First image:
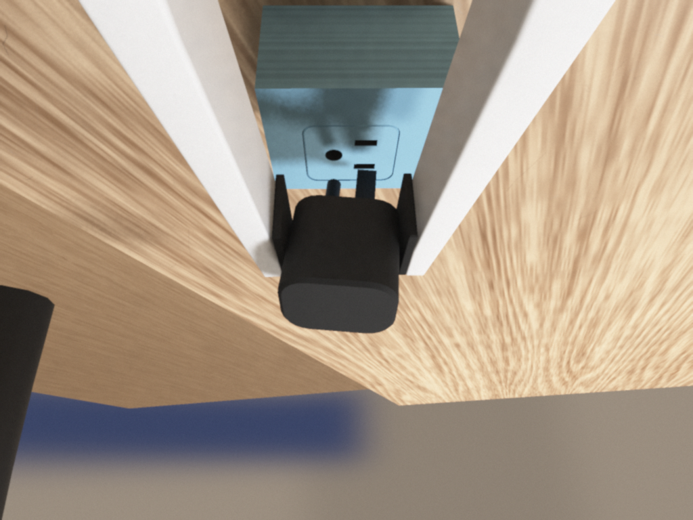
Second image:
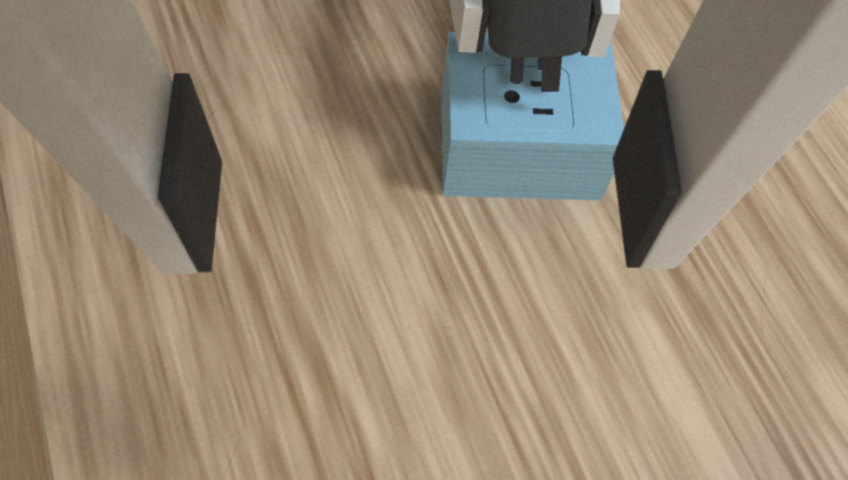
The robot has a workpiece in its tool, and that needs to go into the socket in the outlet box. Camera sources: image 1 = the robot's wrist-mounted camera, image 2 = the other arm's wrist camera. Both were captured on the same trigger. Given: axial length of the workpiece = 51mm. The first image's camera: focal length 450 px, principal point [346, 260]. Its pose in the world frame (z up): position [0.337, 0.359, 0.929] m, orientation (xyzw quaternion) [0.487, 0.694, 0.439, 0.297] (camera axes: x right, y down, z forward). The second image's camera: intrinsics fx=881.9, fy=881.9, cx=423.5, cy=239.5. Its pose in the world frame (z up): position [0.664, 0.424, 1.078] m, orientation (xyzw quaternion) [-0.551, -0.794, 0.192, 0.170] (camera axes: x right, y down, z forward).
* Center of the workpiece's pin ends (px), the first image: [351, 184]
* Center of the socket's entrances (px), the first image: [350, 155]
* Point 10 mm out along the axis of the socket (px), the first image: [351, 178]
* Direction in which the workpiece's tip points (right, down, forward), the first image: [0.08, -0.78, 0.62]
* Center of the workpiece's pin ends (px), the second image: [533, 80]
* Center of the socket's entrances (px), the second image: [527, 97]
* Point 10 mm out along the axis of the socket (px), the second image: [532, 79]
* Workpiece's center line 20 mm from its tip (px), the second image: [536, 32]
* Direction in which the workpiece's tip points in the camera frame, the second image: [0.04, 0.67, 0.74]
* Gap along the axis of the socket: 11.3 mm
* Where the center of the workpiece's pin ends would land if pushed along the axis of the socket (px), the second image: [528, 100]
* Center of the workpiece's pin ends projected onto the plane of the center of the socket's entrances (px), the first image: [350, 158]
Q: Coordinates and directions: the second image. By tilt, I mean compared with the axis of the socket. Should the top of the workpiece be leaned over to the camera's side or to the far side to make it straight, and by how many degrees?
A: To the camera's side, 11 degrees.
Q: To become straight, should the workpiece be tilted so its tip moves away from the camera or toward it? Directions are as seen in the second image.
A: It should be tilted so its tip moves away from the camera.
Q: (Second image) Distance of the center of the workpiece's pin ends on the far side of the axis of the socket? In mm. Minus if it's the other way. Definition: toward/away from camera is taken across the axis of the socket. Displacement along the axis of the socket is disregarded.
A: -1.5
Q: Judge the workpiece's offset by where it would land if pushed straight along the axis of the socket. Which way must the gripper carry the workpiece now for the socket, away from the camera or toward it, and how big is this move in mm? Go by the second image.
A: Away from the camera, 1.5 mm.
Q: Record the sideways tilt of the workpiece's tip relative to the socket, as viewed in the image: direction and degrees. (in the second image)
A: Right, 9°
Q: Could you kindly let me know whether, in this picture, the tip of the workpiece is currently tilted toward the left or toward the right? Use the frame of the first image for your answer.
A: The tip is tilted toward the right.
